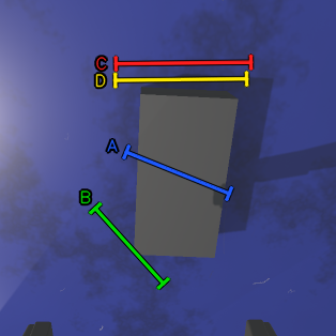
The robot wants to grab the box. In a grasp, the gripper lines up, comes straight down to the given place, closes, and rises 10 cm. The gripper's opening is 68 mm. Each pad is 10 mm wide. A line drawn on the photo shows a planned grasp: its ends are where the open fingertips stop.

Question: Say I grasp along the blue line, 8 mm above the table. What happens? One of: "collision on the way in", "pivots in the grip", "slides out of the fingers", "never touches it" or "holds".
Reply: holds
